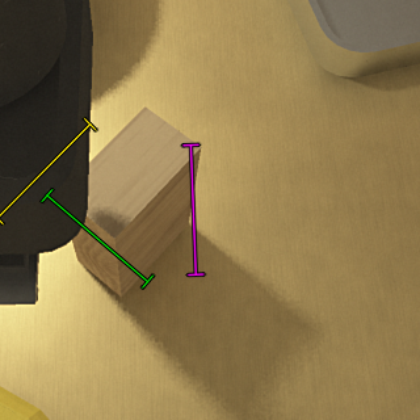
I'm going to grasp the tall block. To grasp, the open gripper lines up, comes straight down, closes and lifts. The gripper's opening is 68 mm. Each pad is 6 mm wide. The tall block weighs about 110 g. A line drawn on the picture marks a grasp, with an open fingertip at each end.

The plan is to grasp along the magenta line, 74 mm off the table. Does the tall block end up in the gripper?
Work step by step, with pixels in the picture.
Open fingertips: (195, 274) and (190, 145)
Way in: clear.
The fingers overlap it by 17 mm from their tips.
They meet a corner or a slope.
That's too steep for friction to hold.
Answer: No
